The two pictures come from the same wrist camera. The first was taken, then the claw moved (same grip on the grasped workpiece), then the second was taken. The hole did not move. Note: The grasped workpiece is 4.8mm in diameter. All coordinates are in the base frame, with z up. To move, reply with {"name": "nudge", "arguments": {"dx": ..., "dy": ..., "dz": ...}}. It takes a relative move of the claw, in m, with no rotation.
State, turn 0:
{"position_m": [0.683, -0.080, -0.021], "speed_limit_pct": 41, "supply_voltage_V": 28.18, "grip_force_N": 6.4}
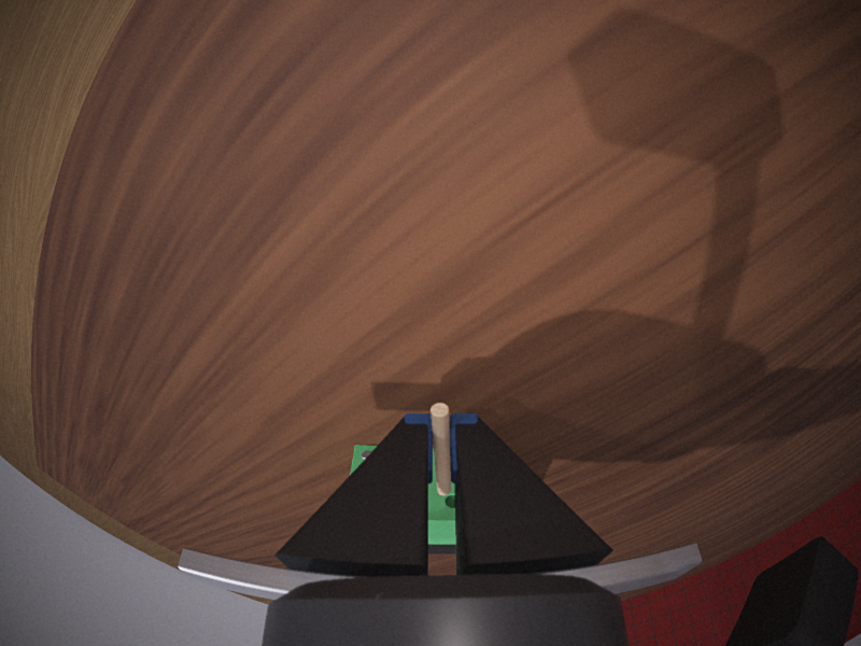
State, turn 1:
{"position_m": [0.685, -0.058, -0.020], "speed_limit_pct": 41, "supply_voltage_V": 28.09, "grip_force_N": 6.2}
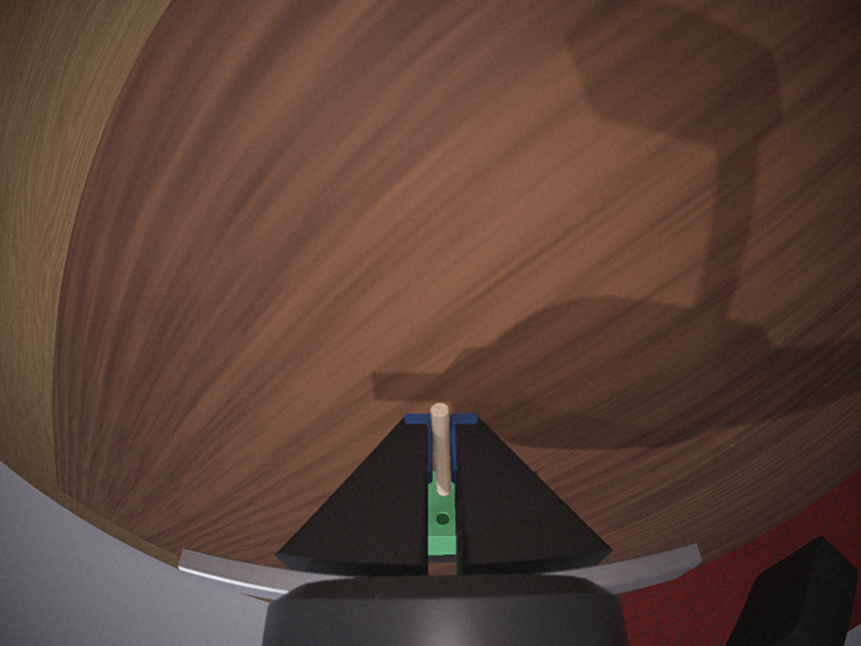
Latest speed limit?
41%

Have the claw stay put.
{"name": "nudge", "arguments": {"dx": 0.000, "dy": 0.000, "dz": 0.000}}
